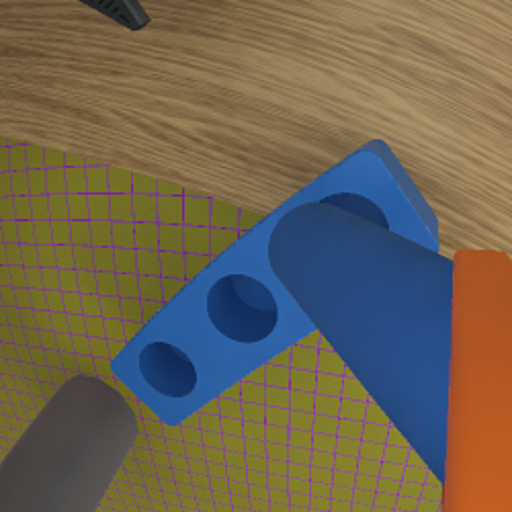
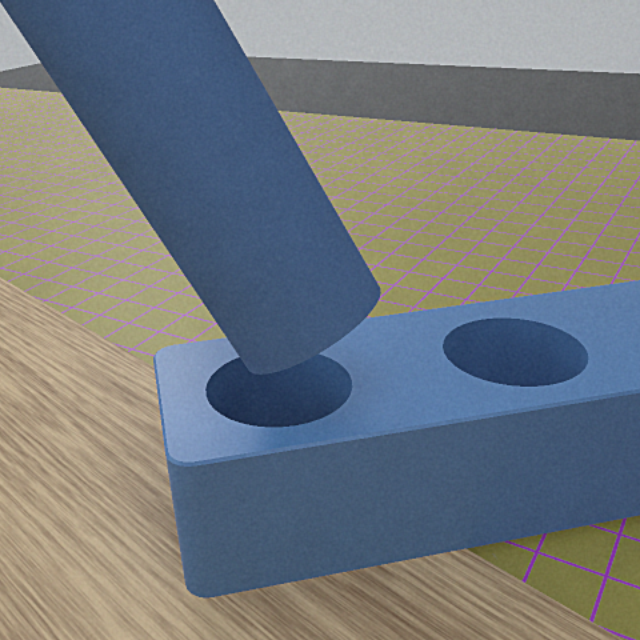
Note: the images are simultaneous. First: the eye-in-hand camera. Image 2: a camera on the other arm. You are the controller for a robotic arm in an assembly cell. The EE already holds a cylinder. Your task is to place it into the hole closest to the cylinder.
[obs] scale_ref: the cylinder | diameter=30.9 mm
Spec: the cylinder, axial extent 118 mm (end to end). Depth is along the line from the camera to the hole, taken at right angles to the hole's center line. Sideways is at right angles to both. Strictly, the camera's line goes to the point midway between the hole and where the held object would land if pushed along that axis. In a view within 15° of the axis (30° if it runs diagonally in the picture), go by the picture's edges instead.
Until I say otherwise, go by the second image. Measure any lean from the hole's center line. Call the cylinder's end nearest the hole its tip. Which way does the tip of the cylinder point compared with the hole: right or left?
Right
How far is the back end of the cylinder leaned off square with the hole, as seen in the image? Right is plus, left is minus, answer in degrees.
-29°
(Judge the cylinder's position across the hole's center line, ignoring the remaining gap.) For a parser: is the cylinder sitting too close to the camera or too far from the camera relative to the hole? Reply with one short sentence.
It is too close to the camera.
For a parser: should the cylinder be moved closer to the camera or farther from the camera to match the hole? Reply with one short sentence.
It should be moved farther from the camera.
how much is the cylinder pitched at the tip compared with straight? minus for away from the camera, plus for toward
+8°
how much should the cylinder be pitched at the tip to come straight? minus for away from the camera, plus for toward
-8°
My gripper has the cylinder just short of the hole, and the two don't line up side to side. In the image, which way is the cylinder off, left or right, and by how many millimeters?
Right, 7.4 mm
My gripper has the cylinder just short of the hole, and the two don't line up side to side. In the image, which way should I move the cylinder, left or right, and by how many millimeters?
Left, 7.4 mm
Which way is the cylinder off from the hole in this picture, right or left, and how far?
Right, 7.4 mm
